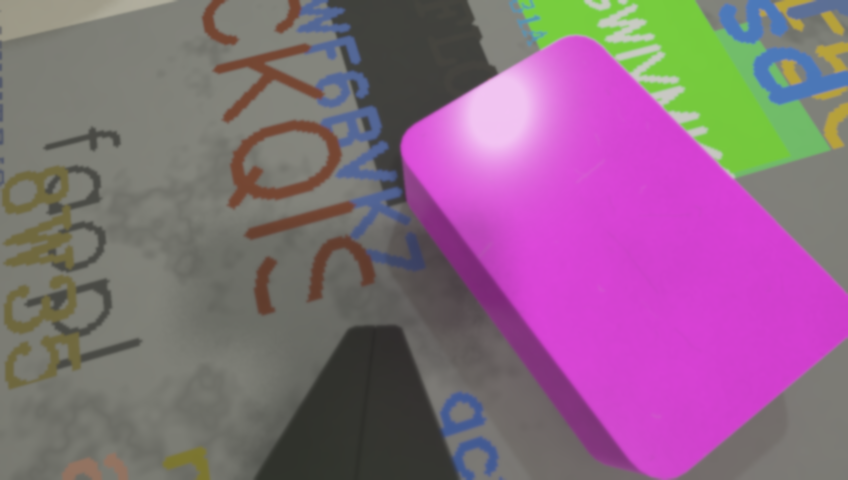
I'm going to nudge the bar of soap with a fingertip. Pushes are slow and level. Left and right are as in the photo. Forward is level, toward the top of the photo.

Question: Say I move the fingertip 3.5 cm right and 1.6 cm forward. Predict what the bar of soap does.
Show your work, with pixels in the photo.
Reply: The push goes from (376, 331) to (551, 253).
In the photo, it goes mostly right.
The center of mass is at (594, 242). Projected to the push's height, it's at (602, 233).
The push's line passes through the center of mass.
Pushing right, through the center of mass, slides it with almost no turn.
Answer: It slides along with almost no turn.

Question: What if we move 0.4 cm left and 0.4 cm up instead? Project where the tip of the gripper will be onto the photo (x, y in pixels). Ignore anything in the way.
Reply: (353, 328)
